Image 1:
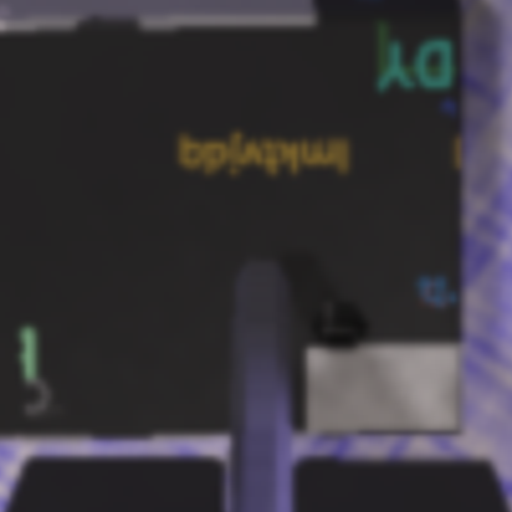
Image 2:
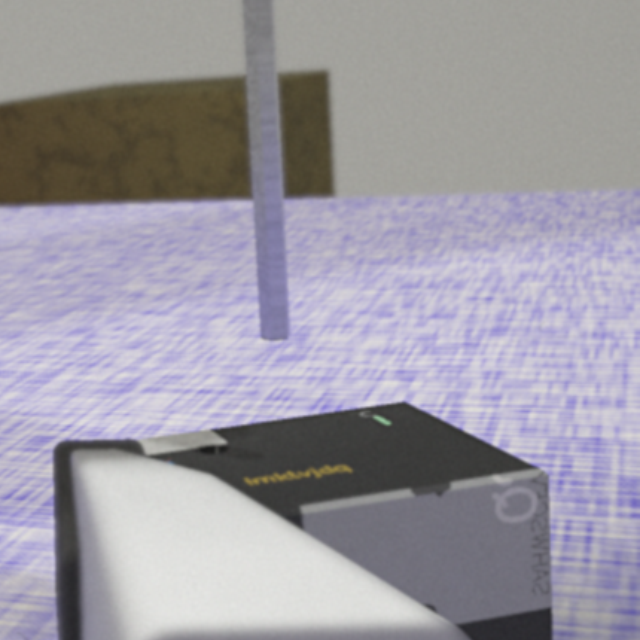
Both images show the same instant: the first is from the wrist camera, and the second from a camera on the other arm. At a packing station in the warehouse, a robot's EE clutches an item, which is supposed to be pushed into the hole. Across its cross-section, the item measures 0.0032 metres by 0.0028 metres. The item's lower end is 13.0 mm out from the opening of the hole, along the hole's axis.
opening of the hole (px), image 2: (212, 449)
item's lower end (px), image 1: (261, 280)
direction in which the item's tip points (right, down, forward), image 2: [0.08, 0.99, 0.15]
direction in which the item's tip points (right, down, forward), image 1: [-0.01, -0.30, 0.95]
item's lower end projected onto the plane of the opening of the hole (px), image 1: (262, 219)
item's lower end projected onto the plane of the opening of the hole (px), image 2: (282, 462)

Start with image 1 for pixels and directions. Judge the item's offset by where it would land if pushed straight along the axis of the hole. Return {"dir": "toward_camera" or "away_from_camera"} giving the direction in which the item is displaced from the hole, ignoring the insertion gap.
{"dir": "toward_camera"}

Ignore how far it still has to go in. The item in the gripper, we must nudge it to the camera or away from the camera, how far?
Away from the camera, 7.5 mm.
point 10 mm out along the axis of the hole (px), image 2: (206, 358)
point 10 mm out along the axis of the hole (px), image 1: (344, 377)
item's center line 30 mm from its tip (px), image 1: (259, 458)
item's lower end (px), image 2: (275, 338)
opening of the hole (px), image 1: (340, 326)
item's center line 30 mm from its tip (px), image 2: (259, 37)
